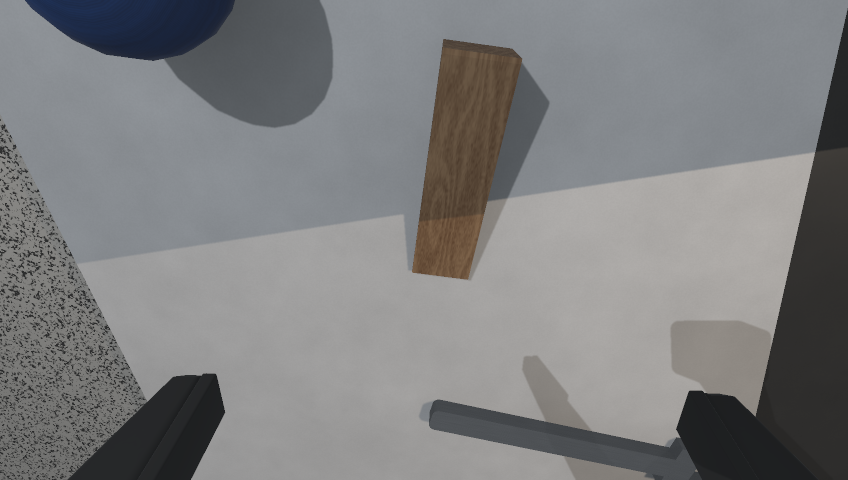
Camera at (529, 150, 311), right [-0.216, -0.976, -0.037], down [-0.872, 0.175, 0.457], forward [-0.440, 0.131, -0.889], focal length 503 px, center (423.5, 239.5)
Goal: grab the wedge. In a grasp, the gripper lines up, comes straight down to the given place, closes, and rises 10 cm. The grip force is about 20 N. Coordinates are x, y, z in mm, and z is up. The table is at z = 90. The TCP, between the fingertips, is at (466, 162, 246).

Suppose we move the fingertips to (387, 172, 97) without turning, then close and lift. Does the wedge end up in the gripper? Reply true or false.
false
